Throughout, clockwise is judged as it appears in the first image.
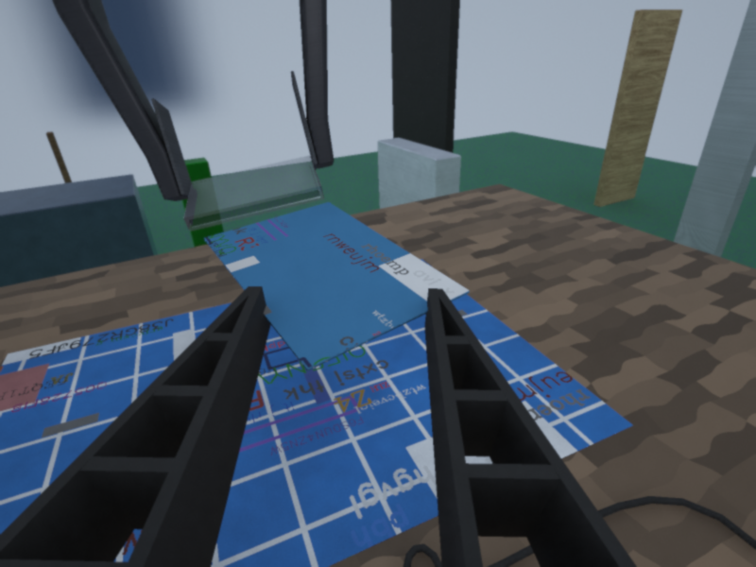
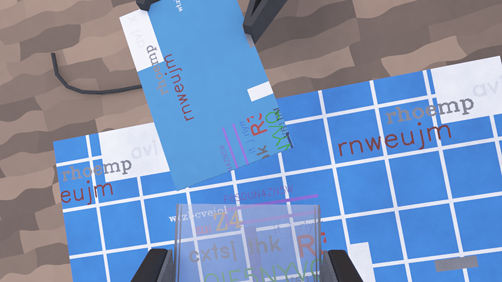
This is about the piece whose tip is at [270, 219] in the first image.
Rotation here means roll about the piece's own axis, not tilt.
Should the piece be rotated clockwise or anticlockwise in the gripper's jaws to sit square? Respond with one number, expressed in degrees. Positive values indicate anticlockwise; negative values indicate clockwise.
-2.5
